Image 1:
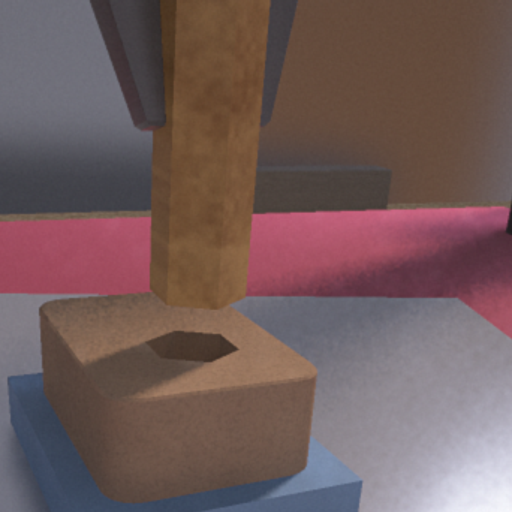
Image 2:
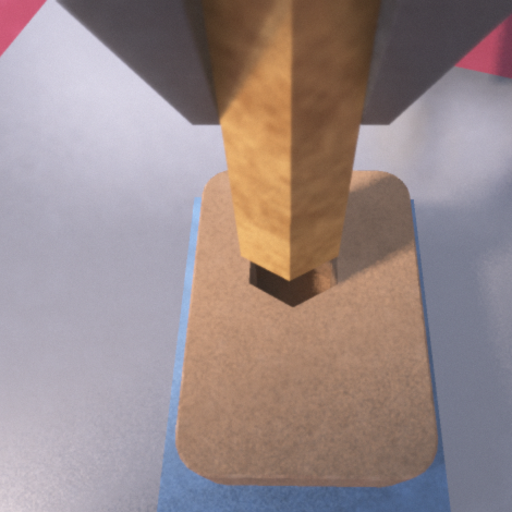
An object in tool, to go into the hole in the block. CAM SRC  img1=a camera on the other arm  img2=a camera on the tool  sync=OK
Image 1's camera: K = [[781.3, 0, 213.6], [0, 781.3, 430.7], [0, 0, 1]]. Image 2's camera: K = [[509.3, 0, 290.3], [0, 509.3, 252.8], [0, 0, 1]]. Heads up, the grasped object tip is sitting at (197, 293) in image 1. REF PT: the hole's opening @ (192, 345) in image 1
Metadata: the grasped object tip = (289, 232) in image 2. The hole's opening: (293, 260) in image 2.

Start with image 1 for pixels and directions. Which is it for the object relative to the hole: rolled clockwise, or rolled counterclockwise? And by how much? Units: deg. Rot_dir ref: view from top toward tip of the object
counterclockwise, 1°
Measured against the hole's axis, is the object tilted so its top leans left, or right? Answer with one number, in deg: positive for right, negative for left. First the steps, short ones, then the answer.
Tip at (197, 293)
50 mm back along its center line: (207, 103)
If it were straight, that would be at (204, 102)
The difference has a component of 3.0 px right
At about 3.95 px/mm, that's 3.0 / 3.95 = 0.8 mm
Its top leans asin(0.8 / 50) = 1° that way, so its tip points left
Answer: 1
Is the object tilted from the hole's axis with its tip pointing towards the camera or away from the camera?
away
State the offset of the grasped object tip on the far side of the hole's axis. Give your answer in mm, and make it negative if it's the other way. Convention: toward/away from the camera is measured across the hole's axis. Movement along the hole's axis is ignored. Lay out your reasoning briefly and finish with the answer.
Image 1: tip at (197, 293), hole at (192, 345)
Image 2: tip at (289, 232), hole at (293, 260)
Let g be the gap along the axis, d the offset away from image 1's camera, and s the offset to the right in image 1
s ≈ 1.0 mm
In image 1 it looks 14.8 mm out along the axis: 0.94 g + 0.34 d = 14.8
In image 2 it looks 7.1 mm out along the axis: 0.45 g - 0.82 d + 0.35 s = 7.1
Solving: g = 15.6 mm, d = 0.3 mm
Answer: 0.3
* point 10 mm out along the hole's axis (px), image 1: (193, 312)
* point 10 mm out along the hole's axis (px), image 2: (293, 243)
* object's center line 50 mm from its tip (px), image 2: (290, 68)
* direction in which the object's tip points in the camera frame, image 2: [-0.01, 0.51, 0.86]
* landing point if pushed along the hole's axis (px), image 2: (289, 260)
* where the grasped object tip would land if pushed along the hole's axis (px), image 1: (195, 345)
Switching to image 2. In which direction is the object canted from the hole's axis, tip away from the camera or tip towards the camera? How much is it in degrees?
towards, 3°
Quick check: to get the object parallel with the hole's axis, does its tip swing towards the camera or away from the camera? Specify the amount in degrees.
away, 3°
